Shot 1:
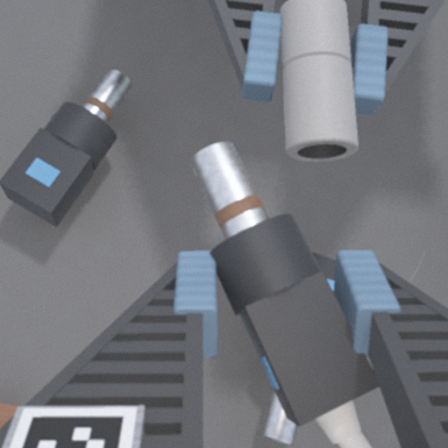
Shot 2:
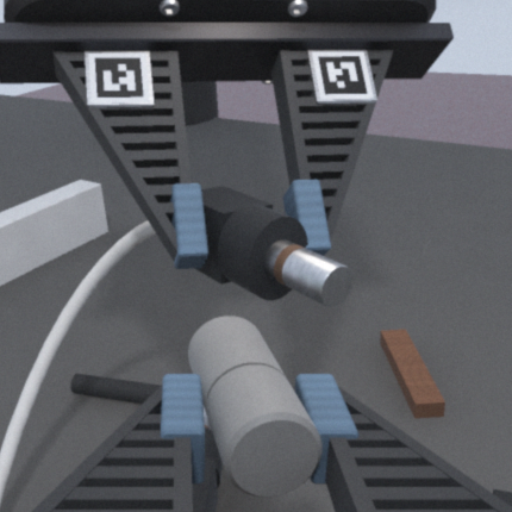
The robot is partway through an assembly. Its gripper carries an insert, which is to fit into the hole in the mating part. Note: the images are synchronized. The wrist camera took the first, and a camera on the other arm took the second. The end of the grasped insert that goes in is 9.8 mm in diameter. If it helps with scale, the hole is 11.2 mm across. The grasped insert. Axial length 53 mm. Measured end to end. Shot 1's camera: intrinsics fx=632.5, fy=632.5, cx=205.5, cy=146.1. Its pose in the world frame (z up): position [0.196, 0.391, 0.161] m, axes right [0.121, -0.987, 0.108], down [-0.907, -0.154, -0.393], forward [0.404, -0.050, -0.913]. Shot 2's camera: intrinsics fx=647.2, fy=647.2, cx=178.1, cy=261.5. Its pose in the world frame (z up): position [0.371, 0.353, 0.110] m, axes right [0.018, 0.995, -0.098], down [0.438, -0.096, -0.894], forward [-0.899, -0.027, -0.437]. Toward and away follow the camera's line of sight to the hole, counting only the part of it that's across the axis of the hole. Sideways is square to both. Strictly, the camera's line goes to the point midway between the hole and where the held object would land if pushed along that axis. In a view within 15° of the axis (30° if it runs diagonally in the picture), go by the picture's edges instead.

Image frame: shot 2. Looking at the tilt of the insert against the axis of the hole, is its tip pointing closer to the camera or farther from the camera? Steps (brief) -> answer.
Tip at [337, 286]
30 mm back along its center line: [251, 246]
If it were straight, that would be at [294, 243]
The difference has a component of 26.3 px closer to the camera
At about 3.54 px/mm, that's 26.3 / 3.54 = 7.4 mm
Its tail end leans asin(7.4 / 30) = 14° that way, so its tip points farther from the camera
=> farther

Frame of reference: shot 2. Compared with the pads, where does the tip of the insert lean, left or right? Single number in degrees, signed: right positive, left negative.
24

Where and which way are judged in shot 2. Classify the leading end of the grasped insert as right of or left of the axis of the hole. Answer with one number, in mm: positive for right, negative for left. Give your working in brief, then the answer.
Tip at [337, 286], hole at [225, 349]
Gap along the axis ≈ 3.7 mm
Pushed straight in, it lands at [344, 293]
Its miss has a component of 129.6 px right
Scale that way ≈ 4.73 px/mm
Offset = 129.6 / 4.73 = 27.4 mm
=> 27.4

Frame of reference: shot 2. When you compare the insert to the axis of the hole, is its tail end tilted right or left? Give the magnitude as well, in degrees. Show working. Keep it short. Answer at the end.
Tip at [337, 286]
30 mm back along its center line: [251, 246]
If it were straight, that would be at [294, 243]
The difference has a component of 37.9 px left
At about 3.92 px/mm, that's 37.9 / 3.92 = 9.7 mm
Its tail end leans asin(9.7 / 30) = 19° that way, so its tip points right
=> 19° left
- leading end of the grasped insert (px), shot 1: [210, 152]
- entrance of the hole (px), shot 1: [322, 151]
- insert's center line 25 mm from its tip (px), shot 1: [263, 262]
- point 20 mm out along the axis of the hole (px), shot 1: [327, 239]
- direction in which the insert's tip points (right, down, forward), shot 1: [-0.41, -0.86, 0.31]
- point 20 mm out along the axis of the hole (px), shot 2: [207, 311]
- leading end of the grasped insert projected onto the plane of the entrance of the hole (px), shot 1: [210, 135]
